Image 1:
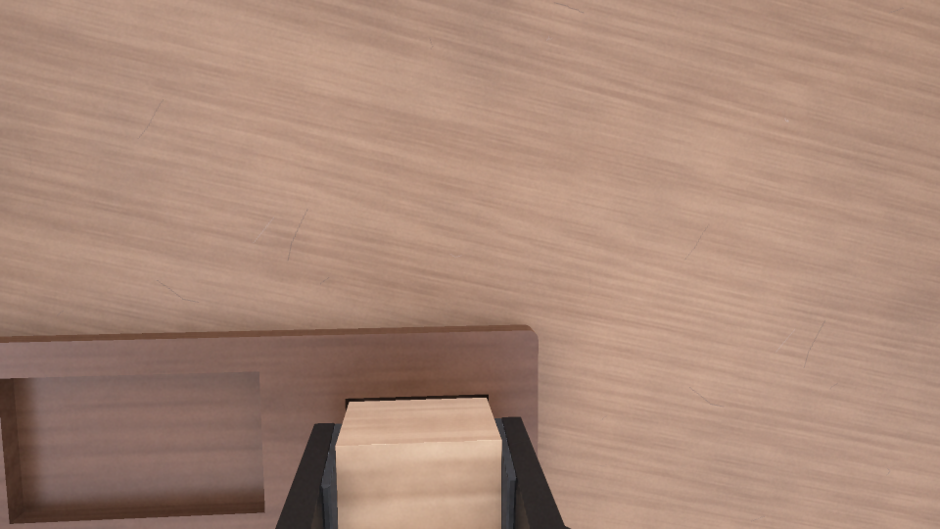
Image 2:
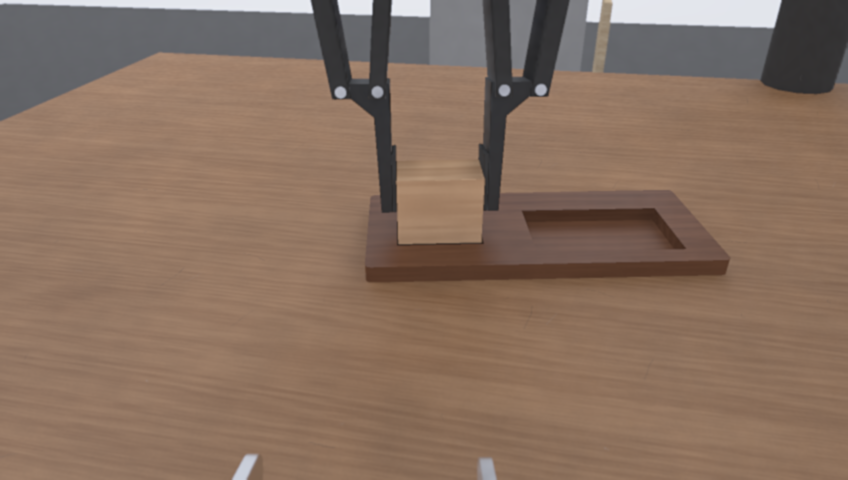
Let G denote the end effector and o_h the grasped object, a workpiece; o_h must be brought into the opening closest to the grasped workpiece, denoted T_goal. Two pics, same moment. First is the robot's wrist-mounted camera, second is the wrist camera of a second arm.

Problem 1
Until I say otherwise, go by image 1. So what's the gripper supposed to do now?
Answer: It's lined up and straight, so guide it straight in.
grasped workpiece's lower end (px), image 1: (418, 437)
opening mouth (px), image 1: (418, 437)
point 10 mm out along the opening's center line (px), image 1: (418, 451)
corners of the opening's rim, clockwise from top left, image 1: (345, 398), (488, 394), (488, 475), (347, 480)
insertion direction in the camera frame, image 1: [-0.08, -0.11, 0.99]
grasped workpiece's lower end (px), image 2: (438, 231)
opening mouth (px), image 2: (439, 231)
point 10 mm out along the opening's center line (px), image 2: (439, 213)
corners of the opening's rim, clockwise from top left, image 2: (397, 220), (478, 219), (483, 243), (397, 245)
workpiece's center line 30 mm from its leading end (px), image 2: (439, 173)
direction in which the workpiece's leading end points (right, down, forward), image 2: [0.01, 0.86, 0.51]
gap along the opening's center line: 0.2 mm
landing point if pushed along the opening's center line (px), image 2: (438, 231)
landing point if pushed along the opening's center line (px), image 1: (418, 437)
